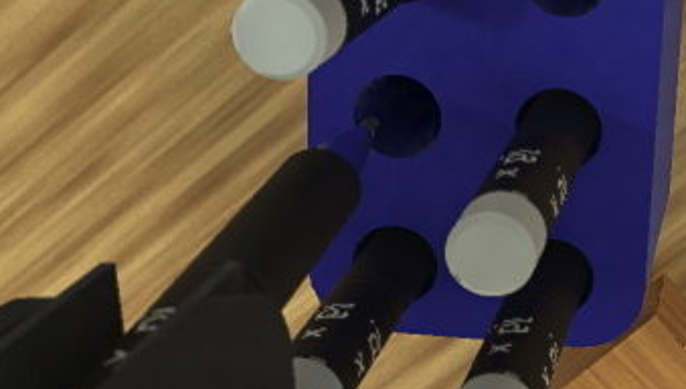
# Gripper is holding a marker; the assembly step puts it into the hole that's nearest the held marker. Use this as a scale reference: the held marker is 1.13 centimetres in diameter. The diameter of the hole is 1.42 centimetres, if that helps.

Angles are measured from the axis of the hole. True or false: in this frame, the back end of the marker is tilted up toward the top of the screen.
False
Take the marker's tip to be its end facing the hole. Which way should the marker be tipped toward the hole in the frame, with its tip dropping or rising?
dropping
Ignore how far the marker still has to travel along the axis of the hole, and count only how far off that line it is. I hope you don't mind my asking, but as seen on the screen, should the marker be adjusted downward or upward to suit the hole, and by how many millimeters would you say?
Downward, 3.0 mm
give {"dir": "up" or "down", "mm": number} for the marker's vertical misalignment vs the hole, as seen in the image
{"dir": "up", "mm": 3.0}
